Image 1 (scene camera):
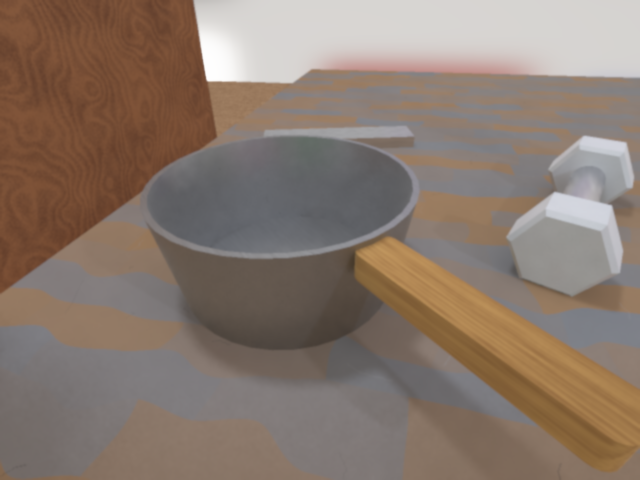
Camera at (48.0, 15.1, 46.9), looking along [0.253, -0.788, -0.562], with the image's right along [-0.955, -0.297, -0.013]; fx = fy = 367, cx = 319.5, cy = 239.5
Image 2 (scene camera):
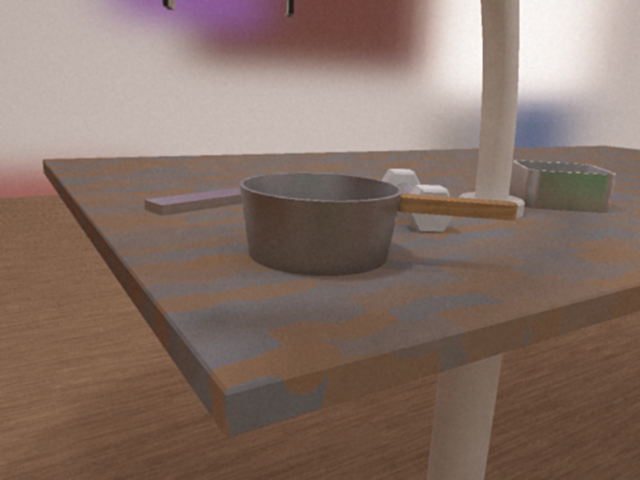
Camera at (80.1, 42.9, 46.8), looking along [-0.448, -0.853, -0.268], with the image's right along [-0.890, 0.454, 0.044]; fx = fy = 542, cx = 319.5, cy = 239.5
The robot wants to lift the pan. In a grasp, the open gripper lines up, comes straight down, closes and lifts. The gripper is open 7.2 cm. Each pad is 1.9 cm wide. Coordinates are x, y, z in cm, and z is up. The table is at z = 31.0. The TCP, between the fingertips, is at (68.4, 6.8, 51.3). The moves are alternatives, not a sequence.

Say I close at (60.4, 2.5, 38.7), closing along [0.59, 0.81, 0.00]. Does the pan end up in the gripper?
No.

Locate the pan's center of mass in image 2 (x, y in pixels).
(324, 228)

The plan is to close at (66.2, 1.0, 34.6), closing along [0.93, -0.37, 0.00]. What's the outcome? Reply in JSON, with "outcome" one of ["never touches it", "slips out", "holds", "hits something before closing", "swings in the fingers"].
{"outcome": "hits something before closing"}
